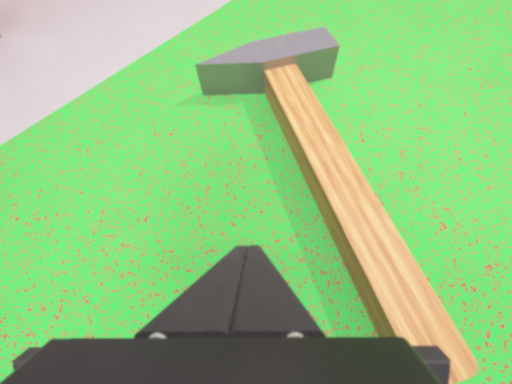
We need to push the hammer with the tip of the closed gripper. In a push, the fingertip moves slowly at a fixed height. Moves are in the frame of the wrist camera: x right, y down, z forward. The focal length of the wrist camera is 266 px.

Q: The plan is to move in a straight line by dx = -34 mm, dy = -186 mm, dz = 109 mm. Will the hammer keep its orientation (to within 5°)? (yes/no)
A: no
